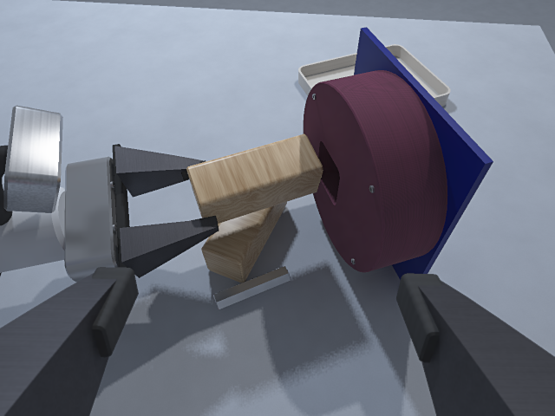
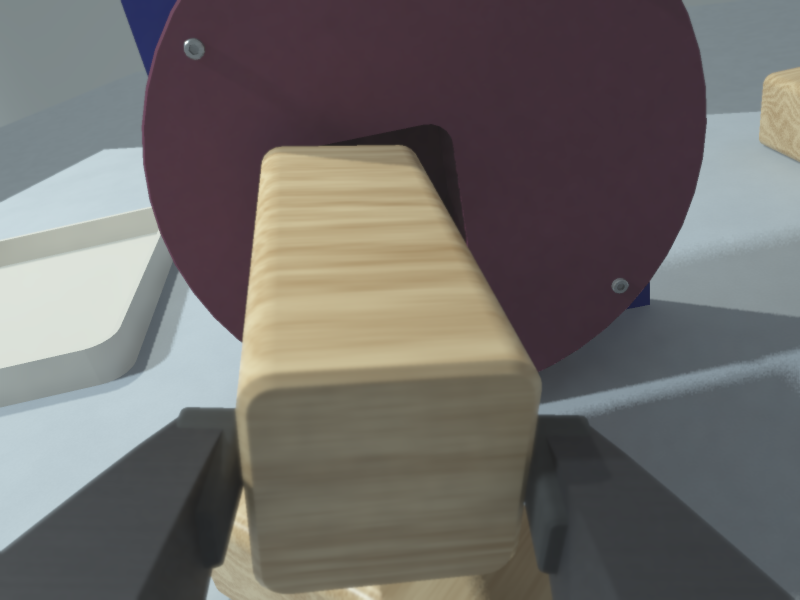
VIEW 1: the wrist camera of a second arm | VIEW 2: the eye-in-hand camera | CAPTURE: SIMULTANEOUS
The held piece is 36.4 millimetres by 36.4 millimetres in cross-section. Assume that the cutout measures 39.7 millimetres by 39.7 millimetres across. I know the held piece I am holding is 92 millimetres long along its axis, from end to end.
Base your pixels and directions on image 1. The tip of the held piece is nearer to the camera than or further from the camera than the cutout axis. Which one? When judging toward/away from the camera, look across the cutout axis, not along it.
Further

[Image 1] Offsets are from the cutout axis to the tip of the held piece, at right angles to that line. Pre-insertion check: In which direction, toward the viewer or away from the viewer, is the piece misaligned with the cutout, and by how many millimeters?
Away from the viewer, 4 mm

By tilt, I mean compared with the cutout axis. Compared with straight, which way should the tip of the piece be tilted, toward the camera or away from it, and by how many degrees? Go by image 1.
Toward the camera, 3°

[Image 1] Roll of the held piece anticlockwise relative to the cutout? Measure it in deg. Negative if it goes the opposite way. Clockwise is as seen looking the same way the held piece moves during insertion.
-12

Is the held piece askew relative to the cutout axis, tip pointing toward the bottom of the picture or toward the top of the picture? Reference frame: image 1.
Up

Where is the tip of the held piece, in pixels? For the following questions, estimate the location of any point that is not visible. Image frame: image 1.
(311, 163)

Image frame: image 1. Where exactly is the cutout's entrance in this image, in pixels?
(327, 173)

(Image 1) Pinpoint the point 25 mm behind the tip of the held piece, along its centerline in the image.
(281, 172)

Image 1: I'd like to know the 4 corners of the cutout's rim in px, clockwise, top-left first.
(320, 137), (340, 173), (335, 208), (317, 173)

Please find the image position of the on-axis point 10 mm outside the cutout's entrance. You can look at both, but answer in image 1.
(315, 176)

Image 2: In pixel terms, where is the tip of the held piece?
(341, 218)

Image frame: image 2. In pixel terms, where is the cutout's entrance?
(385, 210)

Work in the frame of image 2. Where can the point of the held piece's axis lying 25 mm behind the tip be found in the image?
(349, 262)

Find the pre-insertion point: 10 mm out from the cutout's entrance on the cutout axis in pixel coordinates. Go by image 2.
(387, 225)

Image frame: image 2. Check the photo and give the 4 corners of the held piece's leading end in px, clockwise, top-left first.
(265, 150), (413, 148), (408, 278), (274, 283)

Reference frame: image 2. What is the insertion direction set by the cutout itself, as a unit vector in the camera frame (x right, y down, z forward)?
[-0.07, -0.49, 0.87]

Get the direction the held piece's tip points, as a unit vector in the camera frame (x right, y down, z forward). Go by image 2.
[-0.14, -0.47, 0.87]

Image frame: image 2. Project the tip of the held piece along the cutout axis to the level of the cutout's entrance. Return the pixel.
(341, 203)

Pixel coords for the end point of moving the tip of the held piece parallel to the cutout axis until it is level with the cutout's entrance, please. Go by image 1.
(323, 160)

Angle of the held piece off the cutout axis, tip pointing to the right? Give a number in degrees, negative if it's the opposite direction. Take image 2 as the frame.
-4
